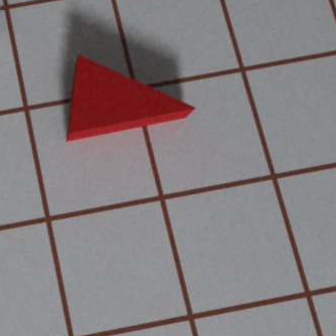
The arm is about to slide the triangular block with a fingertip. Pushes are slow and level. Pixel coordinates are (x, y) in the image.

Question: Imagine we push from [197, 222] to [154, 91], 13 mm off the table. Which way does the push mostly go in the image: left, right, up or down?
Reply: up

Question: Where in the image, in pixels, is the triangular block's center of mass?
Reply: [111, 103]

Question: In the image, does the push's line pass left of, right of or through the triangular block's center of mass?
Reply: Right of it

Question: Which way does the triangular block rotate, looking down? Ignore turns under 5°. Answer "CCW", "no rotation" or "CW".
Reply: CCW
